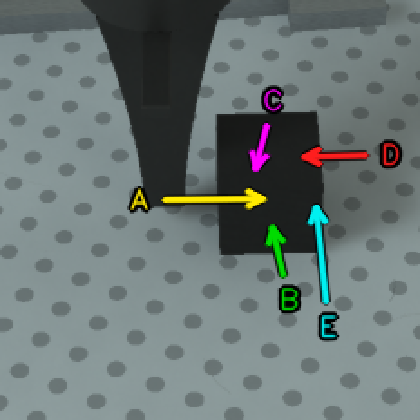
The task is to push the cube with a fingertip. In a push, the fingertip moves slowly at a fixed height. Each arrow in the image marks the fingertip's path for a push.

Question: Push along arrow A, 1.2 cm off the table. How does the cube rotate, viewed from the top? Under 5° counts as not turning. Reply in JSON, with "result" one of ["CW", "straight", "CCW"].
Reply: {"result": "straight"}
